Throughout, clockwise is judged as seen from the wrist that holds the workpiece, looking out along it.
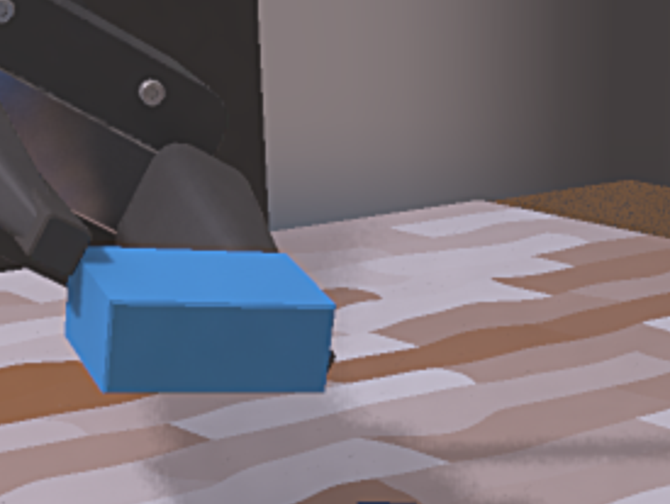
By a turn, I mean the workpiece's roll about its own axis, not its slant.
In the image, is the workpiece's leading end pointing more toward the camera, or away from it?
toward
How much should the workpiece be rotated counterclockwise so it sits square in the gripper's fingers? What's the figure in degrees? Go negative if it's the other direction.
24
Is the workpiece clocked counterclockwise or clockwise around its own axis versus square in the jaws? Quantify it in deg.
clockwise, 24 deg
